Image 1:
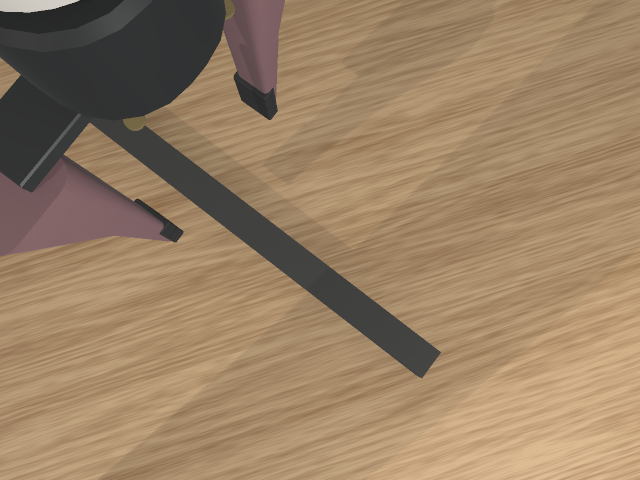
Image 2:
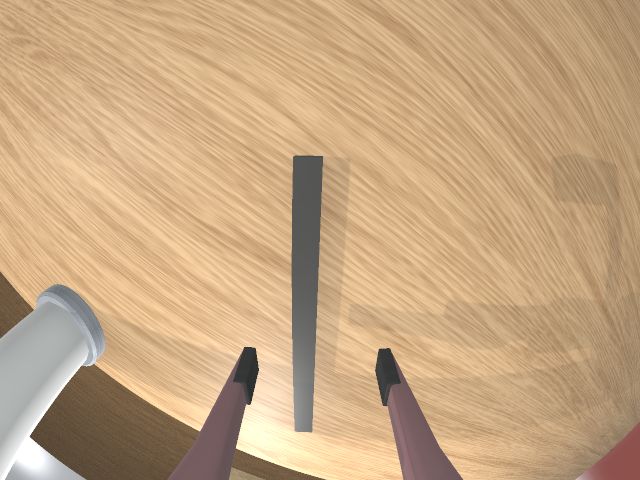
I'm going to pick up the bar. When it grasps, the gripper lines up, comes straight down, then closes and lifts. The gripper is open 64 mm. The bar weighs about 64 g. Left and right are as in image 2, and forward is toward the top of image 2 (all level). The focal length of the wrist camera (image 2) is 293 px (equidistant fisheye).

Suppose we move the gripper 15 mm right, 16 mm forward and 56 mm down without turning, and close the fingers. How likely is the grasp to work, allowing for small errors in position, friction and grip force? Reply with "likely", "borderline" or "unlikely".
borderline

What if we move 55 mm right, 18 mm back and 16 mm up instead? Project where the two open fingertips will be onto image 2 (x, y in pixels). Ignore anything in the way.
(359, 403) and (468, 391)

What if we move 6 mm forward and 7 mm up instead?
(253, 359) and (380, 360)

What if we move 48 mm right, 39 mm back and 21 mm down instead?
(342, 381) and (433, 375)

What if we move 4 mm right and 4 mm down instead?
(265, 354) and (382, 355)

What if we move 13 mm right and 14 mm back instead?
(282, 377) and (395, 376)

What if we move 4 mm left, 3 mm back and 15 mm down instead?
(256, 346) and (365, 347)

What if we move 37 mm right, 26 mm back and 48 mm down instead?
(325, 342) and (411, 339)
